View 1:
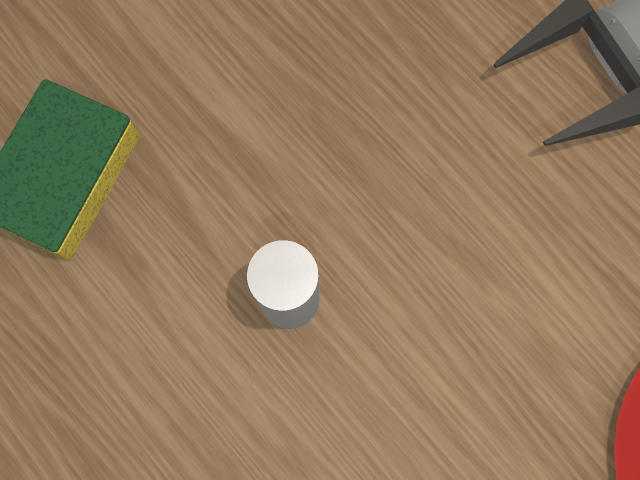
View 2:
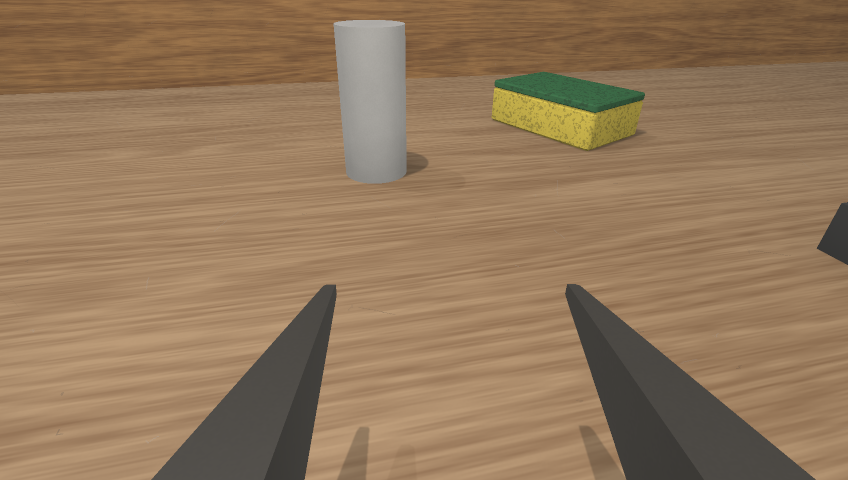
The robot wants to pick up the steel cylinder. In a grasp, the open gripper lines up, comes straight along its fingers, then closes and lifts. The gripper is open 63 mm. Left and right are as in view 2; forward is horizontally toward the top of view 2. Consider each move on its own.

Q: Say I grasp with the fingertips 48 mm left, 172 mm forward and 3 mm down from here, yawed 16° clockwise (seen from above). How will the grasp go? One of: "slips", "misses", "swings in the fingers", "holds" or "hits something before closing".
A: misses

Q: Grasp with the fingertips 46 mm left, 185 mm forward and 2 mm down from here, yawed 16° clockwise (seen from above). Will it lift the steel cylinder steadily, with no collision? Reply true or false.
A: false

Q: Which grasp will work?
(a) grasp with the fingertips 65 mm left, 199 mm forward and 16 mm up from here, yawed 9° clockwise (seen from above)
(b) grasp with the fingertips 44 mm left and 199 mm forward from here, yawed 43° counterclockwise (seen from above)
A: (b)

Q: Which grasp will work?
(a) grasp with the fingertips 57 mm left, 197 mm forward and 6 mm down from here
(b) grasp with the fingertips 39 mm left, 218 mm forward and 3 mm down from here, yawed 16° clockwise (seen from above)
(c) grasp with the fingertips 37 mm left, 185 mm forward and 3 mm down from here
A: (b)

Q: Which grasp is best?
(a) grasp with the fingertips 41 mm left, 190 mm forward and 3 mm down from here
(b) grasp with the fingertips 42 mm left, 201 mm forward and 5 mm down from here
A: (b)

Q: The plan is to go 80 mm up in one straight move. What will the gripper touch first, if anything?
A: Nothing
